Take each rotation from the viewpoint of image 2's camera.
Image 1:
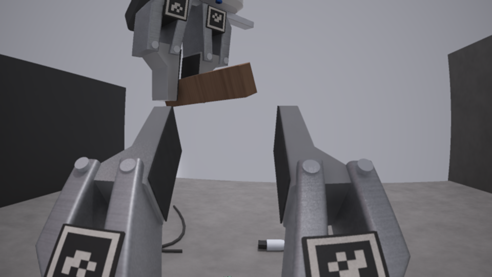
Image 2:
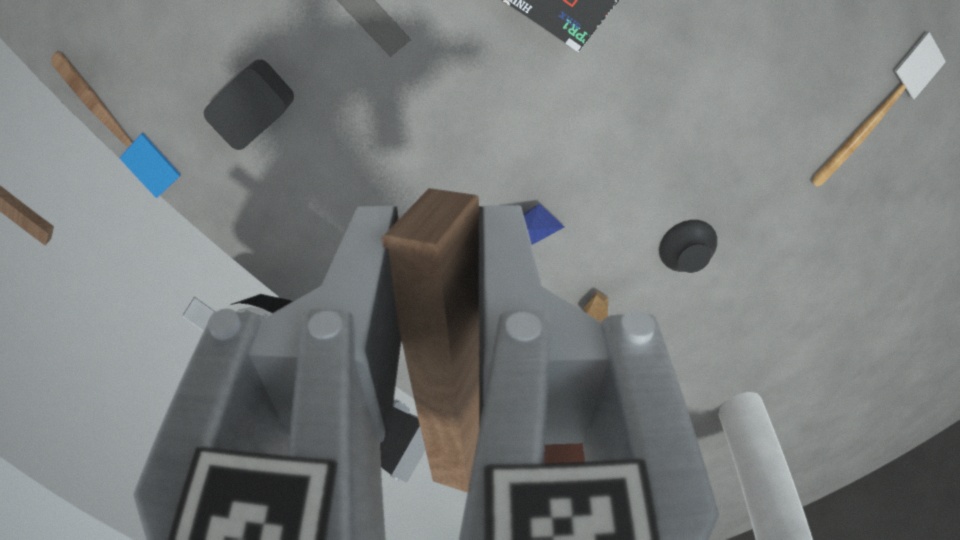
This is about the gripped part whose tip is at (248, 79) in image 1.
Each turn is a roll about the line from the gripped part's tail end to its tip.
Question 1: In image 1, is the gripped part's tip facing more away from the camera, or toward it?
toward
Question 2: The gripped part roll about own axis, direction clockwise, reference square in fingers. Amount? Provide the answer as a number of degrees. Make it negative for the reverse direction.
22
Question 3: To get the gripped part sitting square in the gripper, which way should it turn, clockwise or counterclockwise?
counterclockwise
